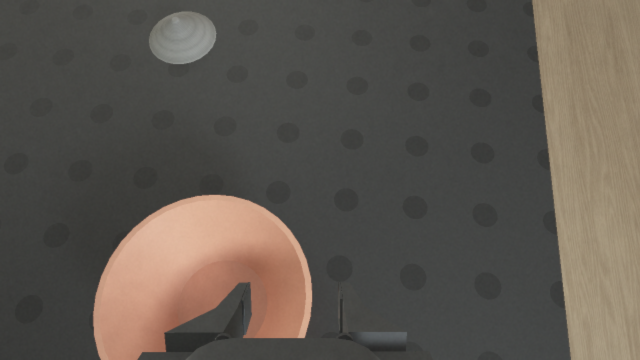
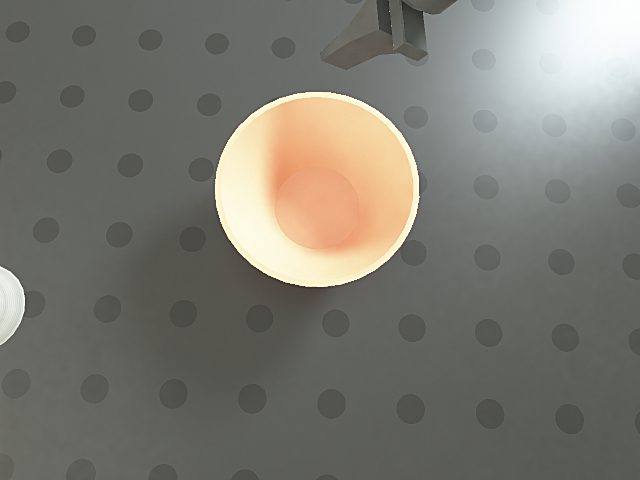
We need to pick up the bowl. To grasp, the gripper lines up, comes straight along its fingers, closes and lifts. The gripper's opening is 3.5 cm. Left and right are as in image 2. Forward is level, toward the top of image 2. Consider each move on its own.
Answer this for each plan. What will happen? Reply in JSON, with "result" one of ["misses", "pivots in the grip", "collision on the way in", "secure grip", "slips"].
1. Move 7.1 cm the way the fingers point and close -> {"result": "misses"}
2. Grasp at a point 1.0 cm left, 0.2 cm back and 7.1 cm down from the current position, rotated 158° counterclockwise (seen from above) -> {"result": "pivots in the grip"}
